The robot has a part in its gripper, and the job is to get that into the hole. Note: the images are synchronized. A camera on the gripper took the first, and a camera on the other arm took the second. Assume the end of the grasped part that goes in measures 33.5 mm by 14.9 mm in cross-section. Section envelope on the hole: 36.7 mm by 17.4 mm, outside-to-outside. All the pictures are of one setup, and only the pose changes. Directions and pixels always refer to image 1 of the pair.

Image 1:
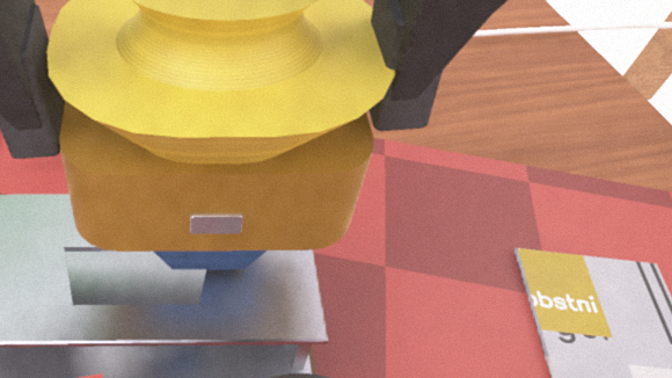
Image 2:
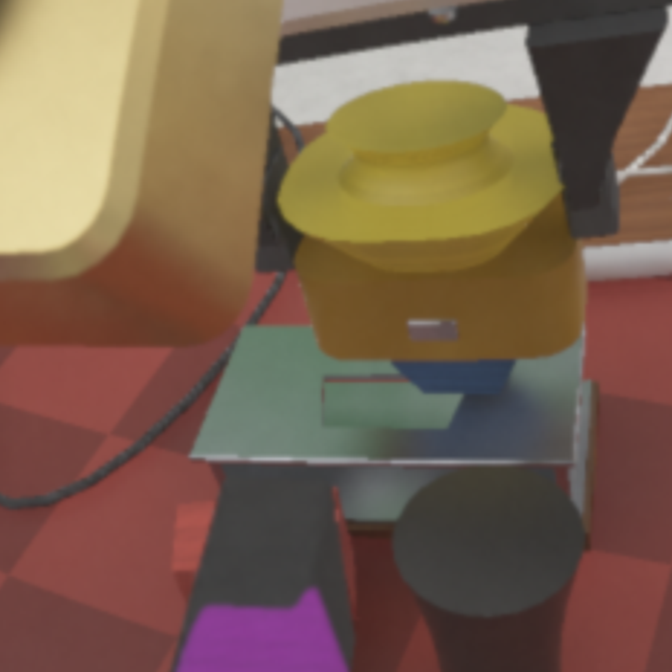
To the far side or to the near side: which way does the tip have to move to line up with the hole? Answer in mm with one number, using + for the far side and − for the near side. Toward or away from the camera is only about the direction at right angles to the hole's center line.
-4.5
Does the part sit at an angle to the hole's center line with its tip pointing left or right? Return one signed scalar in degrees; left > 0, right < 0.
0.1
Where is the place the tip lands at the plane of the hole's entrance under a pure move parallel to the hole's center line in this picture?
(207, 258)
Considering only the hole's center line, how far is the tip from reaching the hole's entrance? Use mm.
1.8 mm

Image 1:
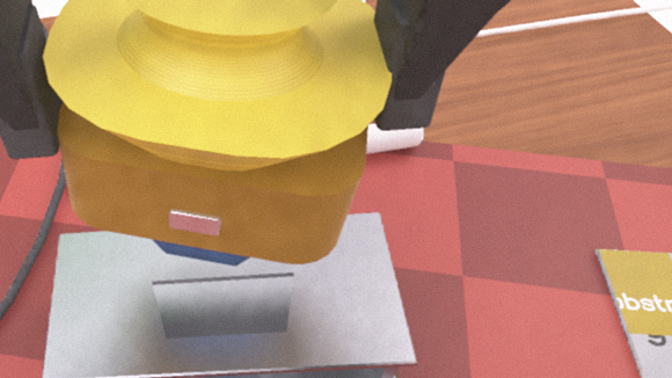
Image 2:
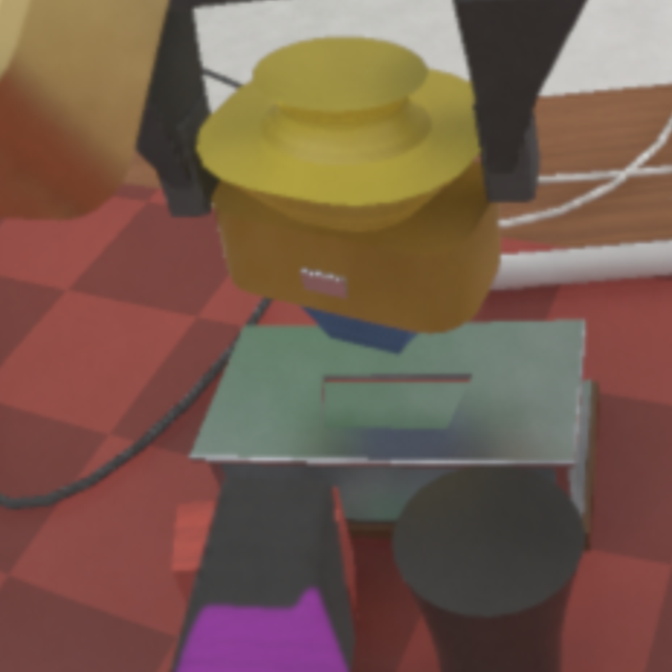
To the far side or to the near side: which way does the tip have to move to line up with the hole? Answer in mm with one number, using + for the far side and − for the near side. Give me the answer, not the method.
-10.5
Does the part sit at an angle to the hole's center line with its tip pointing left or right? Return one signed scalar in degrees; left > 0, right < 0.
5.9
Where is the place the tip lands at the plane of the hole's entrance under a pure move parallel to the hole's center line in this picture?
(207, 272)
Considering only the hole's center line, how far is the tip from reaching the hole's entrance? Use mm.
11.6 mm
